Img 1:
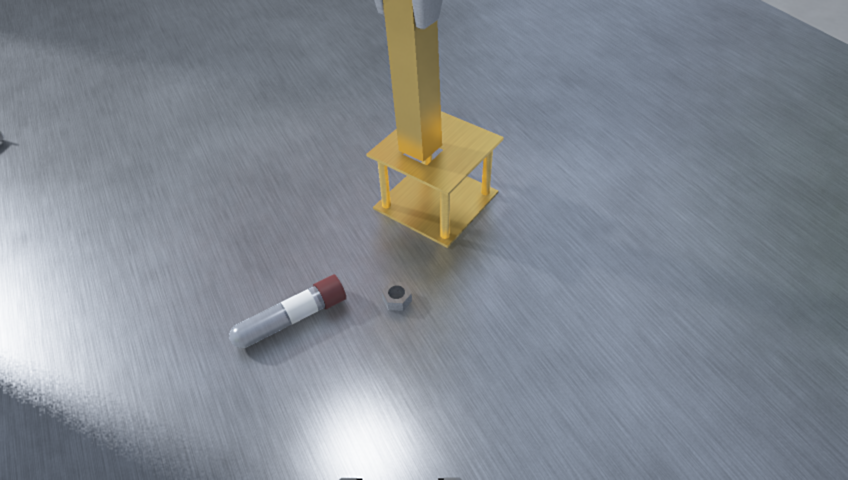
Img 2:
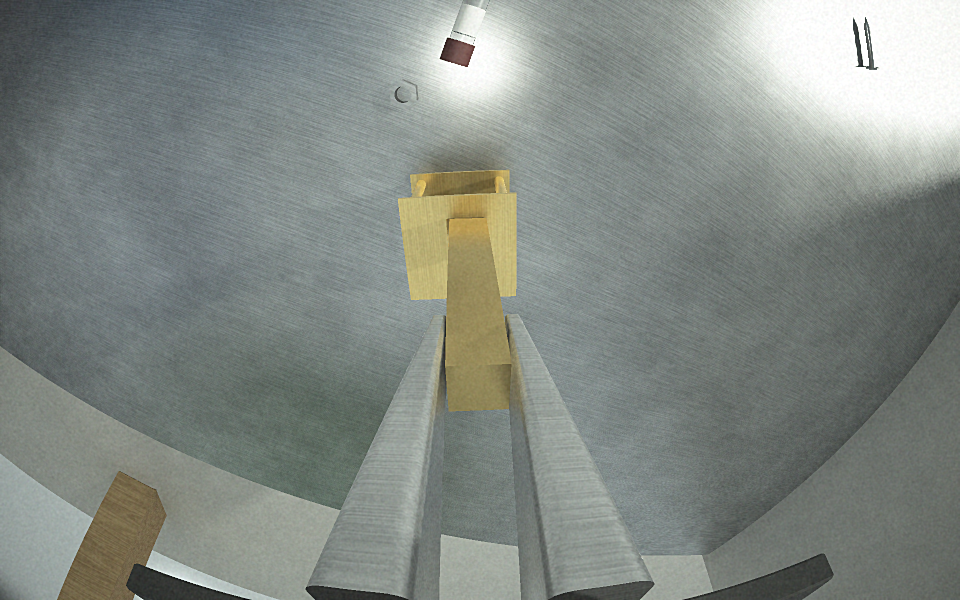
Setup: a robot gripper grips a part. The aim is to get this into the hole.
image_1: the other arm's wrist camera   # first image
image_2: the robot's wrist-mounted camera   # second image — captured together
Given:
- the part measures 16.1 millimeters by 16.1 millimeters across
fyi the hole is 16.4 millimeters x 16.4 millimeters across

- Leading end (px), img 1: (420, 148)
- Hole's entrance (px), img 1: (423, 150)
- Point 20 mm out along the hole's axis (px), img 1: (422, 119)
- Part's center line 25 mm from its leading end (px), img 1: (417, 107)
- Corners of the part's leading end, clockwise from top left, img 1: (398, 150), (418, 134), (442, 145), (423, 161)
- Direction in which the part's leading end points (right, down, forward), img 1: [0.05, 0.68, 0.73]
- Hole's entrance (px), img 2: (465, 234)
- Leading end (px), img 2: (468, 235)
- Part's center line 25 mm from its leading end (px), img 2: (469, 260)
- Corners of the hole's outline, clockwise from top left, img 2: (446, 218), (483, 217), (484, 250), (448, 252)
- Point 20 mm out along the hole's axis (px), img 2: (464, 254)
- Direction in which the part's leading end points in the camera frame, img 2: [-0.05, -0.54, 0.84]
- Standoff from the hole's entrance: 2 mm
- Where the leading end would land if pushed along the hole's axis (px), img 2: (468, 233)
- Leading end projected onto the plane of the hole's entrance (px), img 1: (420, 150)
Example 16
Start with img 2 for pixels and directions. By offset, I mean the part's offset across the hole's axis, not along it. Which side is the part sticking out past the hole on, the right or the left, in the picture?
right
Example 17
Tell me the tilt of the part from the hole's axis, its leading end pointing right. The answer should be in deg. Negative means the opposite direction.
-2
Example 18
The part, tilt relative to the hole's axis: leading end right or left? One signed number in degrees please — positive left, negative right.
2
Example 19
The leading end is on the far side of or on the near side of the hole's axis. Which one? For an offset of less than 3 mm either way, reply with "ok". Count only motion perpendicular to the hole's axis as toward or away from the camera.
ok
